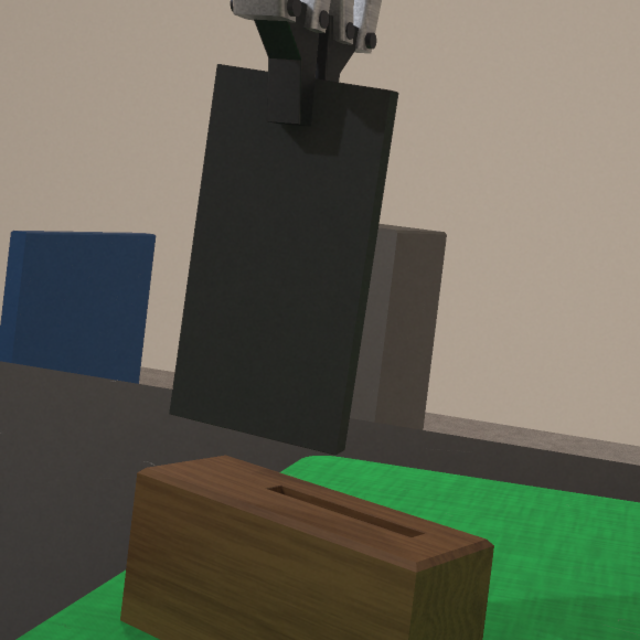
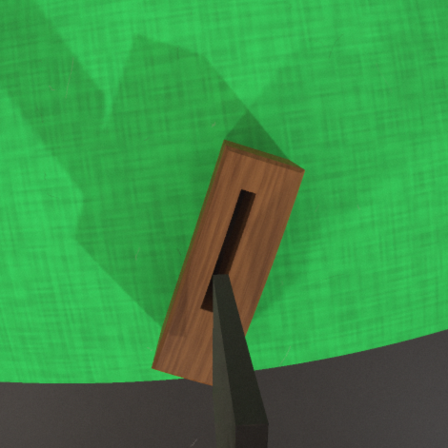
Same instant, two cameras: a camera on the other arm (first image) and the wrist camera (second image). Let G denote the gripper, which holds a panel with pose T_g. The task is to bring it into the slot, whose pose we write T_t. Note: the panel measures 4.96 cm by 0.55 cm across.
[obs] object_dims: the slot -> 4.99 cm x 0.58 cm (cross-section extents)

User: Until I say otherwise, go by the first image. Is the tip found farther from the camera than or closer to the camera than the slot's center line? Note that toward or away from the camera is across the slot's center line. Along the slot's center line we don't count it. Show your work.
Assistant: The first image: tip at [255, 432], slot at [343, 509]
The second image: tip at [220, 338], slot at [227, 253]
Let g be the gap along the axis, d the offset away from the first image's camera, and s the offset to the right in the first image
s ≈ -24.7 mm
In the first image it looks 18.0 mm out along the axis: 0.96 g + 0.28 d + 0.01 s = 18.0
In the second image it looks -5.0 mm across the axis (right is positive): -0.94 d - 0.35 s = -5.0
Solving: g = 14.8 mm, d = 14.5 mm
Answer: farther

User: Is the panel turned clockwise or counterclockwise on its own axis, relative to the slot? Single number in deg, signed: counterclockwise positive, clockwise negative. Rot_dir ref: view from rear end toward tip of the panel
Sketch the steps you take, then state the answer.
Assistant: Across its tip, its midline runs from [174, 412] to [340, 453]
Matched to the slot, that would run from [194, 408] to [323, 459]
So it's rolled about 18° counterclockwise
Answer: 18

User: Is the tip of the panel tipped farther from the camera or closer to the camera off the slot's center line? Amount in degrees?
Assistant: 4 degrees farther

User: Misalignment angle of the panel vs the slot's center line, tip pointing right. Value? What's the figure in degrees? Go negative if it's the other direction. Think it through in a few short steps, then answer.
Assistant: Tip at [255, 432]
50 mm back along its center line: [282, 247]
If it were straight, that would be at [277, 246]
The difference has a component of 5.3 px right
At about 3.88 px/mm, that's 5.3 / 3.88 = 1.4 mm
Its rear end leans asin(1.4 / 50) = 2° that way, so its tip points left
Answer: -2
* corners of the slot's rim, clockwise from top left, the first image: [266, 488], [282, 485], [426, 532], [411, 537]
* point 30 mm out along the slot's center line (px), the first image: [356, 394]
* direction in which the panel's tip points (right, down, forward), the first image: [-0.16, 0.98, 0.08]
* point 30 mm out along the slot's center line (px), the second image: [229, 279]
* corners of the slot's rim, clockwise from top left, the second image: [241, 189], [256, 193], [214, 312], [200, 308]
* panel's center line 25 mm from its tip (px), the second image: [224, 368]
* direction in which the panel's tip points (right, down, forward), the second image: [-0.03, 0.08, 1.00]
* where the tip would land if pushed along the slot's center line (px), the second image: [220, 321]
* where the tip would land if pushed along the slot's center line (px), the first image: [249, 487]

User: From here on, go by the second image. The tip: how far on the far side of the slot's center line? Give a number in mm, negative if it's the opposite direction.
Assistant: 28.4

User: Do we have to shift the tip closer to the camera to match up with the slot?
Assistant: yes
